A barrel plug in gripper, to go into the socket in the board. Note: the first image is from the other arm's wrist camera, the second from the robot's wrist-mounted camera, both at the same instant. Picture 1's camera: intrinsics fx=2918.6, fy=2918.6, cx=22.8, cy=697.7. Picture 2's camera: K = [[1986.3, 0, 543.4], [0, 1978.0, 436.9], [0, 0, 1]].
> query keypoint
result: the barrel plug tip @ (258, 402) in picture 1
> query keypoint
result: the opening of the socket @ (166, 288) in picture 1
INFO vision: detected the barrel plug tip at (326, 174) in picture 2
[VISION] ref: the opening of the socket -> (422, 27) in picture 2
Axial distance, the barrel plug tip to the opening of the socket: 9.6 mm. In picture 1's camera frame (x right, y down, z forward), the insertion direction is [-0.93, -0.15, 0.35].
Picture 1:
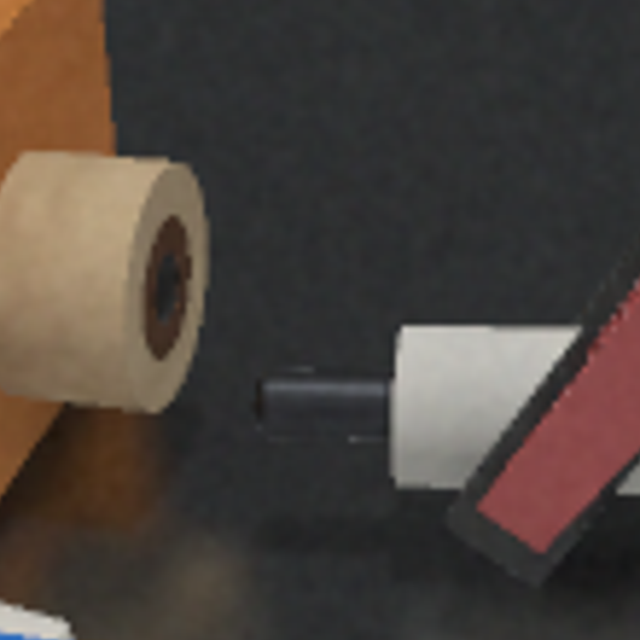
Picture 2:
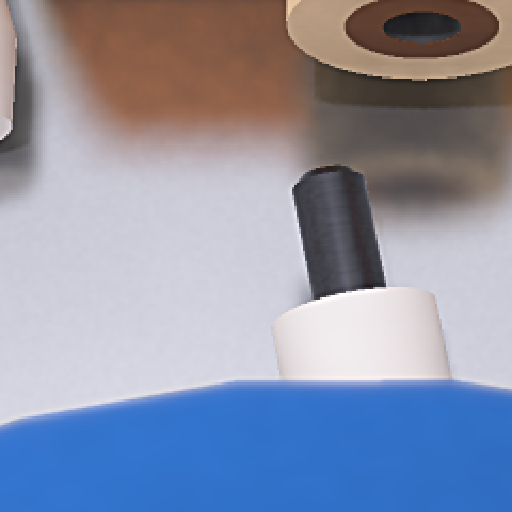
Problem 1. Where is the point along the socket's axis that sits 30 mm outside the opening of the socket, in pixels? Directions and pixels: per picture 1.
(540, 326)
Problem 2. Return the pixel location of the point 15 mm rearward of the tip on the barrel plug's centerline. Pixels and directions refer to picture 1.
(453, 407)
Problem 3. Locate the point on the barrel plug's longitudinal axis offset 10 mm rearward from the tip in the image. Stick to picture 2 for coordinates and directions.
(351, 301)
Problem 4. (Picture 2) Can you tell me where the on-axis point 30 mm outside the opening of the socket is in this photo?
(431, 424)
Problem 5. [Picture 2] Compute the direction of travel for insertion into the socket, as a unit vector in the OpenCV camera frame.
[-0.03, -0.98, 0.21]
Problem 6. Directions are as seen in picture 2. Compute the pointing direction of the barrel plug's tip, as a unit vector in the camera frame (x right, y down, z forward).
[-0.20, -0.96, 0.19]
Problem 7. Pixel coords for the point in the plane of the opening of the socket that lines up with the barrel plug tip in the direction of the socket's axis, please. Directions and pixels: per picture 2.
(325, 54)
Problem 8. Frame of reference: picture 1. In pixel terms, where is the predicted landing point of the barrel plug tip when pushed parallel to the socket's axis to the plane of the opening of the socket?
(141, 388)
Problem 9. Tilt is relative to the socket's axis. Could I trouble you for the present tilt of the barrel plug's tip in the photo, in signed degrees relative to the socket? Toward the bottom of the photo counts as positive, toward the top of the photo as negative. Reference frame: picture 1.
+5°
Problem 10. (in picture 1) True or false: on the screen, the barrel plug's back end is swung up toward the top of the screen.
True
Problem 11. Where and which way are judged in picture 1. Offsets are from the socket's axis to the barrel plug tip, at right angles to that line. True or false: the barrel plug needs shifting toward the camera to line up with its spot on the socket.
False
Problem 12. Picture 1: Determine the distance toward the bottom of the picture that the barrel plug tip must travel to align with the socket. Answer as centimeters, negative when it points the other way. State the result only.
-0.81
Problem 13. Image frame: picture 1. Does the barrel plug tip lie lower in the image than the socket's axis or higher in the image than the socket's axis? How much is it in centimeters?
lower, 0.81 cm
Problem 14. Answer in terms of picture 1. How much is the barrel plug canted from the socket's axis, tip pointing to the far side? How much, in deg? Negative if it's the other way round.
-9
